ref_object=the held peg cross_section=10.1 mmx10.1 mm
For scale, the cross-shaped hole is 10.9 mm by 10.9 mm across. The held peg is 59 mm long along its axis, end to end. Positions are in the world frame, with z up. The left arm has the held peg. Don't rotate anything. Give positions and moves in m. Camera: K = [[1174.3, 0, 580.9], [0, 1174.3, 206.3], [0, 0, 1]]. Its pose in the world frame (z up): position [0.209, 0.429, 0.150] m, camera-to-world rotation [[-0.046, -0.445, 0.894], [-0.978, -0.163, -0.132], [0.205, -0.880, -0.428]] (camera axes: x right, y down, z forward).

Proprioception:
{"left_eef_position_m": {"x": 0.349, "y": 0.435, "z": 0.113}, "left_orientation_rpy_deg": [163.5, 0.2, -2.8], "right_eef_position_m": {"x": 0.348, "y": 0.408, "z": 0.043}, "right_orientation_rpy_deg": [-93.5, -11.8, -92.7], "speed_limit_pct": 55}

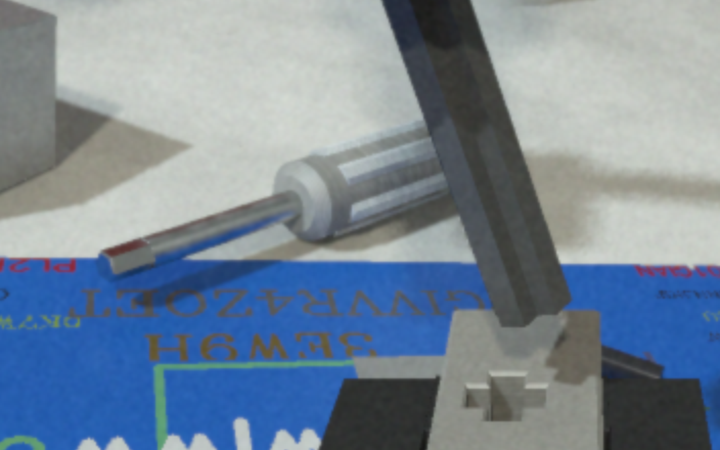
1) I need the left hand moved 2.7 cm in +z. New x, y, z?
{"x": 0.349, "y": 0.435, "z": 0.140}
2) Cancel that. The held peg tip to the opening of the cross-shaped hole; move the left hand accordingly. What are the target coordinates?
{"x": 0.349, "y": 0.436, "z": 0.099}
